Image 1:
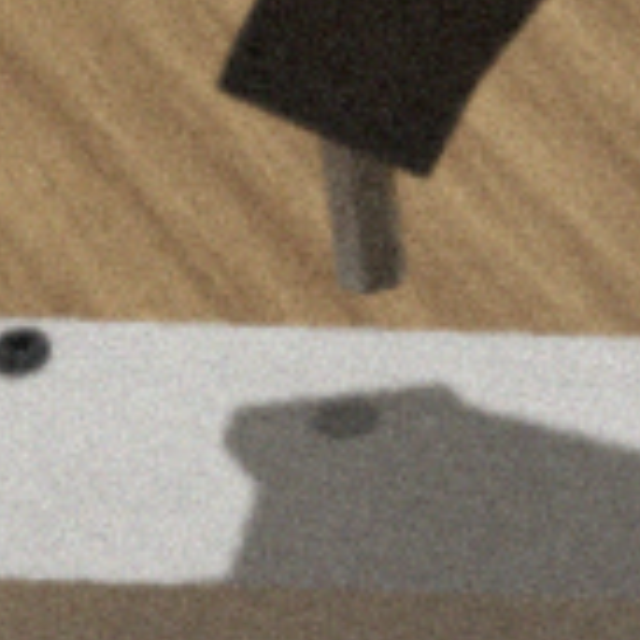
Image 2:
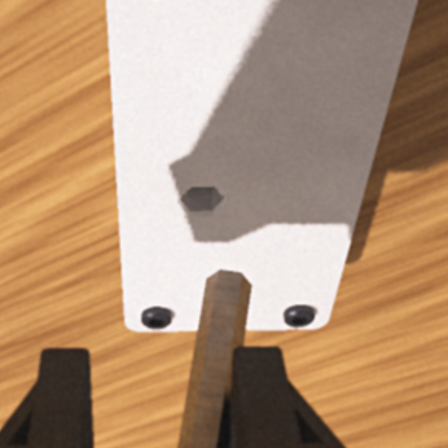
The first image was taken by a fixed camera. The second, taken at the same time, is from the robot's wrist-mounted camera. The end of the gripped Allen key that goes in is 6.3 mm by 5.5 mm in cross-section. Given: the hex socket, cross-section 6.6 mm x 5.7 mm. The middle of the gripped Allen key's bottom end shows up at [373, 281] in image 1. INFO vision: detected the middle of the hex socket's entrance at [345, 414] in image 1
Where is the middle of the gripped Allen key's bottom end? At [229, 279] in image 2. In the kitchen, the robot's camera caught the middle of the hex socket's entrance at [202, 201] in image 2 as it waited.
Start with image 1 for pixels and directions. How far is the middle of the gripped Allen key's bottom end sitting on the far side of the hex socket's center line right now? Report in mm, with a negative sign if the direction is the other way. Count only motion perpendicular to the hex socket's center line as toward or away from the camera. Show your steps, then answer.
Image 1: tip at [373, 281], hex socket at [345, 414]
Image 2: tip at [229, 279], hex socket at [202, 201]
Let g be the gap along the axis, d the offset away from image 1's camera, and s the offset to the right in image 1
s ≈ 3.5 mm
In image 1 it looks 10.9 mm out along the axis: 0.79 g + 0.61 d = 10.9
In image 2 it looks 3.2 mm across the axis (right is positive): -0.99 d - 0.17 s = 3.2
Solving: g = 16.8 mm, d = -3.8 mm
Answer: -3.8
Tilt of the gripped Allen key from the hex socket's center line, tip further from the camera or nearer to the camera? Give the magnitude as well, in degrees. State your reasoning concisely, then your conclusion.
If it were straight, the gripped Allen key would be seen about 54° from end-on
It's seen about 65° from end-on
Its rear end leans 65 - 54 = 11° further from the camera, so its tip points nearer to the camera
Answer: 11 deg nearer
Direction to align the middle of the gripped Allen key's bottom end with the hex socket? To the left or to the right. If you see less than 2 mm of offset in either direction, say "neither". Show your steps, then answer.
Tip at [373, 281], hex socket at [345, 414]
Gap along the axis ≈ 16.7 mm
Pushed straight in, it lands at [388, 437]
Its miss has a component of 40.4 px to the right
Scale that way ≈ 11.54 px/mm
Offset = 40.4 / 11.54 = 3.5 mm
Answer: Left
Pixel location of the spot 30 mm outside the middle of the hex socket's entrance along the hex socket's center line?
[317, 133]
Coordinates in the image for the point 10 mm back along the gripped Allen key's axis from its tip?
[359, 175]
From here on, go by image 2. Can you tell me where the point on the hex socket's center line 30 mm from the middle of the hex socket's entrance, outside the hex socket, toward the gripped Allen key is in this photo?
[210, 382]
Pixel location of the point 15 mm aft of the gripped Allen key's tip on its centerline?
[213, 379]
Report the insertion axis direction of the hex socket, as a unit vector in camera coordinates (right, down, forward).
[-0.01, -0.88, 0.47]
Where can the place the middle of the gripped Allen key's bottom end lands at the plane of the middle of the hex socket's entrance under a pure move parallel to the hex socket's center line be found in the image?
[223, 181]
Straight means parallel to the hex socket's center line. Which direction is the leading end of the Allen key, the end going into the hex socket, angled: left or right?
right
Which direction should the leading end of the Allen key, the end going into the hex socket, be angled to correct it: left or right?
left
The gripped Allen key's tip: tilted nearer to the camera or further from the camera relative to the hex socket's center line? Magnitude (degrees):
3 deg nearer
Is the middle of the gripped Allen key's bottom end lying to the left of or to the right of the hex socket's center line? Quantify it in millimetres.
3.3 mm right
